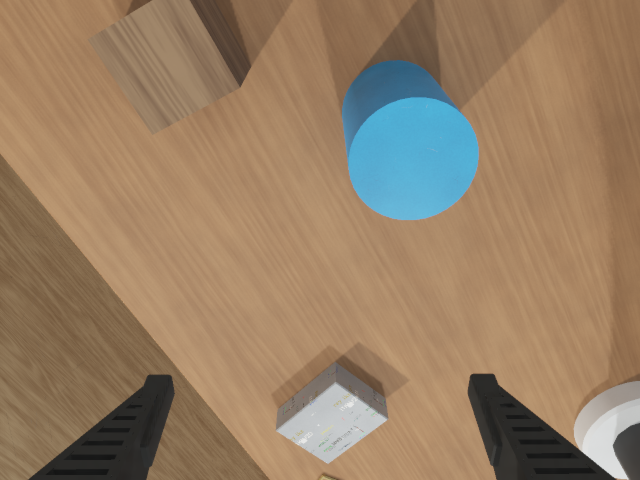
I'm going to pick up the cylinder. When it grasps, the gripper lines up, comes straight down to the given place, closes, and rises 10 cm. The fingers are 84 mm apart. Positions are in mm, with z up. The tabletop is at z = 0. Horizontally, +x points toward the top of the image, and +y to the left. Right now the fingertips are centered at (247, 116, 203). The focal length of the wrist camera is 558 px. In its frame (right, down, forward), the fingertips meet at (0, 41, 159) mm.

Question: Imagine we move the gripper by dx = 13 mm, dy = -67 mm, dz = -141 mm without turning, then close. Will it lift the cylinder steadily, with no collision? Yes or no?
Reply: No
